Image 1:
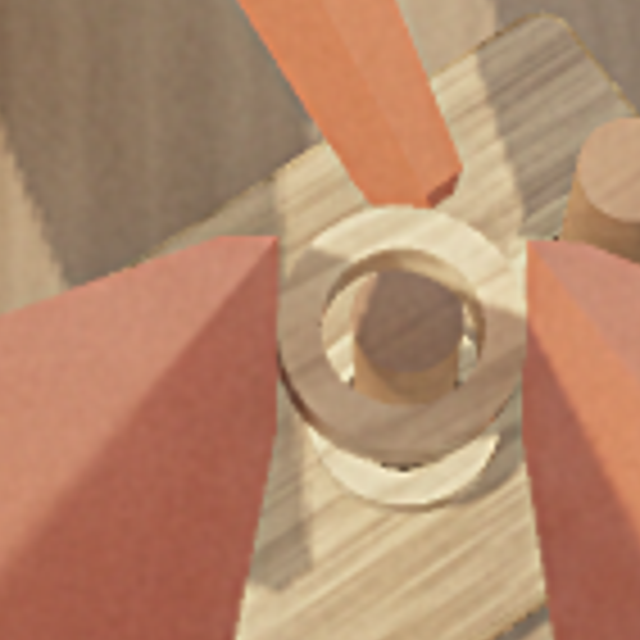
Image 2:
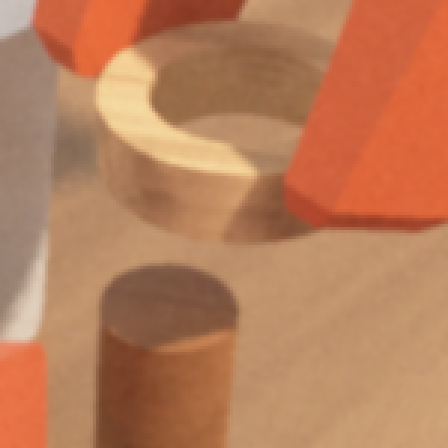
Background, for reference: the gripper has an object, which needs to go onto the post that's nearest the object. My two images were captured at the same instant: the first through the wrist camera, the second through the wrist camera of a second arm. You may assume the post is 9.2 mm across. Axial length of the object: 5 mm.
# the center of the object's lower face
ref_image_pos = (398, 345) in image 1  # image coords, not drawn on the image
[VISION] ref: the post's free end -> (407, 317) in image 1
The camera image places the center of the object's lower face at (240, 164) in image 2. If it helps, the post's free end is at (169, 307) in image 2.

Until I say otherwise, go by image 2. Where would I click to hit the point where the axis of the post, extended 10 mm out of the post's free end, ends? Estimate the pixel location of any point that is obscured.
(177, 185)
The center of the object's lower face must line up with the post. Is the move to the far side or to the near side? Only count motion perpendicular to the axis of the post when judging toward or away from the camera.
near side
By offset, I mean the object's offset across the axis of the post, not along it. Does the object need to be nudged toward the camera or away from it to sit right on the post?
Toward it
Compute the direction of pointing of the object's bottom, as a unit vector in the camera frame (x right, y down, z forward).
[-0.07, 0.80, 0.60]
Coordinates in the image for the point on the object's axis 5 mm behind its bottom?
(242, 98)
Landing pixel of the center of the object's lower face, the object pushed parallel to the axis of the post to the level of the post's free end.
(230, 279)
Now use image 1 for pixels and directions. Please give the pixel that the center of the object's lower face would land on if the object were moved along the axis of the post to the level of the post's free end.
(397, 378)
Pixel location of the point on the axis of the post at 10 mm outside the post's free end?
(408, 279)
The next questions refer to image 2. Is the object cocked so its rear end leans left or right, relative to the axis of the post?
left
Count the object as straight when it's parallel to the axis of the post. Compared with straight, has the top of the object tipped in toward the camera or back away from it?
It has tipped 3 degrees back away from the camera.
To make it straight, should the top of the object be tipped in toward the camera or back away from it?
It should be tipped 3 degrees in toward the camera.
